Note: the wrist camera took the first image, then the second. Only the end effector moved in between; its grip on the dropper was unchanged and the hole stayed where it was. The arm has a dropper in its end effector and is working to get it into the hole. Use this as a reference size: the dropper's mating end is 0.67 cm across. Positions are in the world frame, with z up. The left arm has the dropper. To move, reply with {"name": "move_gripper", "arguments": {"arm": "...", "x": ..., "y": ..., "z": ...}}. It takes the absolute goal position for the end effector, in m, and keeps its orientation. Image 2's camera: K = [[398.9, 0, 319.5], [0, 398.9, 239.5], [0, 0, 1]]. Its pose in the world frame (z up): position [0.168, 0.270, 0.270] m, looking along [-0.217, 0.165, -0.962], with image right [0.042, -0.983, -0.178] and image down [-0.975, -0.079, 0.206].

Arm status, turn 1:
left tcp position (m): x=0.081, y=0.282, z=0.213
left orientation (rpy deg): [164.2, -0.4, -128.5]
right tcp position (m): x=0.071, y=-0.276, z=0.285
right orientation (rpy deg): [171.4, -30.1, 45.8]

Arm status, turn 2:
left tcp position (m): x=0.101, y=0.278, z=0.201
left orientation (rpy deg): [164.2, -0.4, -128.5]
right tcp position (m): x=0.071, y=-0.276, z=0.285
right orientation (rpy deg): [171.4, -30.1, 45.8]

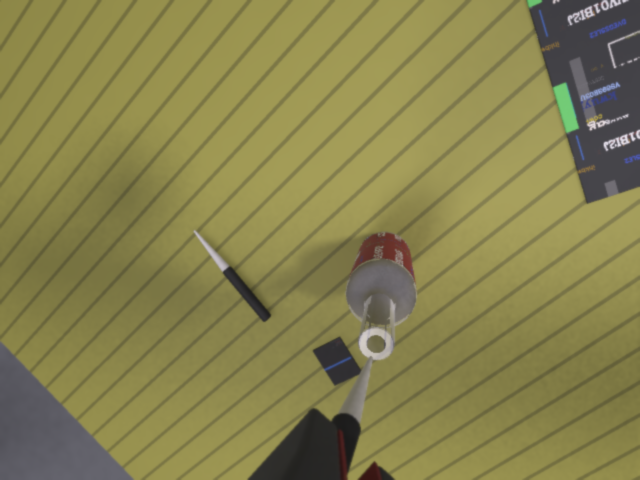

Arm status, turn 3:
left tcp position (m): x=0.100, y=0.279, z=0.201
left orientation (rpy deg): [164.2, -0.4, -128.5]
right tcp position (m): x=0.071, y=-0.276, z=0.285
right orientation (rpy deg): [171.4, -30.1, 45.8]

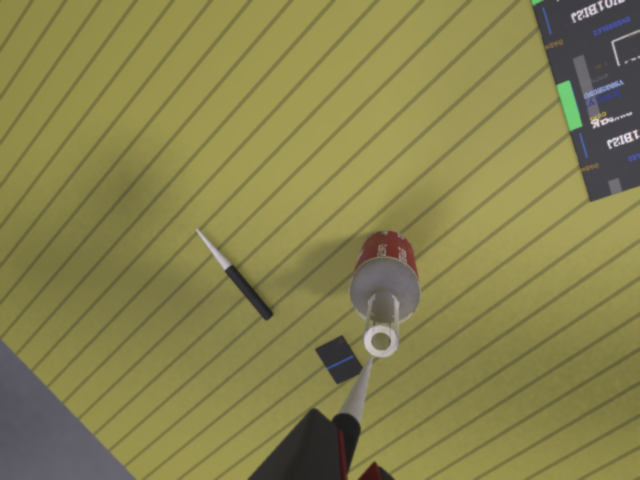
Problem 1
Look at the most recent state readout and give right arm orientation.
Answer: [171.4, -30.1, 45.8]
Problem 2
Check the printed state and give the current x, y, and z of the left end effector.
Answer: x=0.100, y=0.279, z=0.201
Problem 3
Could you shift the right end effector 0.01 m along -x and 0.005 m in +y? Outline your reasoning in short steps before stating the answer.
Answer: Now at x=0.071, y=-0.276, z=0.285
Move by x=-0.010, y=0.005, z=0.000
x: 0.071 - 0.010 = 0.061
y: -0.276 + 0.005 = -0.271
z: 0.285 + 0.000 = 0.285
=> {"name": "move_gripper", "arguments": {"arm": "right", "x": 0.061, "y": -0.271, "z": 0.285}}
